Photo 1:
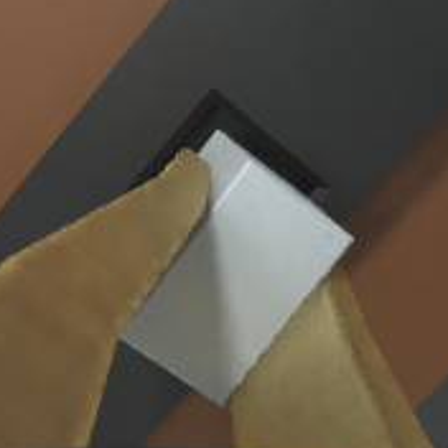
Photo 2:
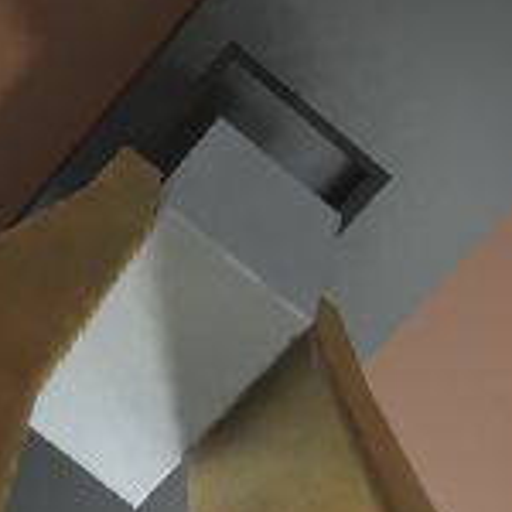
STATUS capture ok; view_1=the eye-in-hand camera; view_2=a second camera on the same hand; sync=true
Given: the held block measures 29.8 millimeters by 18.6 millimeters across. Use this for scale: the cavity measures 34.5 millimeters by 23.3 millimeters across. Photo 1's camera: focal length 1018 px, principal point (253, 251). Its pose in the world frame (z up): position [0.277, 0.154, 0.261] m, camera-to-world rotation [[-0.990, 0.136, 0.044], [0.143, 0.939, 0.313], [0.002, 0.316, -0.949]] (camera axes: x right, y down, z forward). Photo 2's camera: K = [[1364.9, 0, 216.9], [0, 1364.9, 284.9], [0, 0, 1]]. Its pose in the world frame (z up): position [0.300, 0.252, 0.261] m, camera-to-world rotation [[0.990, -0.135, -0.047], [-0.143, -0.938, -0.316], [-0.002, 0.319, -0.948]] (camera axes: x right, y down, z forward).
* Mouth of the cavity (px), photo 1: (202, 220)
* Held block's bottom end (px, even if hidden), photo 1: (206, 234)
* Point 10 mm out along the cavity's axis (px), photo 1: (199, 238)
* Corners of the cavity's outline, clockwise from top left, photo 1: (214, 103), (317, 190), (191, 329), (89, 251)
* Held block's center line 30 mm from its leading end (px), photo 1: (234, 283)
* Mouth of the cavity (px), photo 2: (215, 220)
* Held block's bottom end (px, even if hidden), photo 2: (205, 252)
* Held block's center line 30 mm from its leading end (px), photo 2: (153, 356)
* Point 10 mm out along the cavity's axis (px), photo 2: (214, 242)
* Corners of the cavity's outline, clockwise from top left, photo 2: (233, 61), (370, 178), (198, 368), (62, 261)
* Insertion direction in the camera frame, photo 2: [0.00, -0.32, 0.95]
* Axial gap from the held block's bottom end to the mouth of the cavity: 10.7 mm
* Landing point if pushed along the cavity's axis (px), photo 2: (206, 227)
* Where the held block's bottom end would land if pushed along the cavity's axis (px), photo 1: (208, 215)
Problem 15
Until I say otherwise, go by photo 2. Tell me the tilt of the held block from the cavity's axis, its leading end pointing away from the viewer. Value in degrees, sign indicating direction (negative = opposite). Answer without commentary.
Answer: -4
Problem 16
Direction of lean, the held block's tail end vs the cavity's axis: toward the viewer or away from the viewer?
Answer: Away
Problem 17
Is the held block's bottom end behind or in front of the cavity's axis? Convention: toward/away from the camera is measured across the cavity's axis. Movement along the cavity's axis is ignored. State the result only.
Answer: Behind
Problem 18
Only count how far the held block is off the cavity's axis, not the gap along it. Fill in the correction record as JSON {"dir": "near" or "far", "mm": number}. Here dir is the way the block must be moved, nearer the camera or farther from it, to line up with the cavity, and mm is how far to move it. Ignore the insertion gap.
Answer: {"dir": "near", "mm": 1.0}
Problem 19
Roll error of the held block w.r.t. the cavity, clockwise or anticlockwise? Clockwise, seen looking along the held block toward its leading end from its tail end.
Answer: Anticlockwise
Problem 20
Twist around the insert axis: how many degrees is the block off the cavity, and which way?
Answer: 2°, counterclockwise
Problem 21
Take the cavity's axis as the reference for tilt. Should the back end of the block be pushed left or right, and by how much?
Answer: Right, 10°
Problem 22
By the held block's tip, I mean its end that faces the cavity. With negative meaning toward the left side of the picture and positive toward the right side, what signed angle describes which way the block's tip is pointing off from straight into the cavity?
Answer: +10°
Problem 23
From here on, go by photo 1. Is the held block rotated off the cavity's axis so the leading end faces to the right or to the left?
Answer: Left
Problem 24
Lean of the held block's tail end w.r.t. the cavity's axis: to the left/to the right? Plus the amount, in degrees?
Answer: Right, 9 deg
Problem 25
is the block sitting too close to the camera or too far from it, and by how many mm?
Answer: too close to the camera, 1.1 mm
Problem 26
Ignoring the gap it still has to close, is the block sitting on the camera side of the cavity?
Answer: Yes
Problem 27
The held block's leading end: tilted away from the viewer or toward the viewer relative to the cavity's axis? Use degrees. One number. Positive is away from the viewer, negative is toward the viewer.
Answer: 6
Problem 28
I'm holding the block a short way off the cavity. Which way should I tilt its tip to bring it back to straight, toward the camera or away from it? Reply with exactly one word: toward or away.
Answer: toward
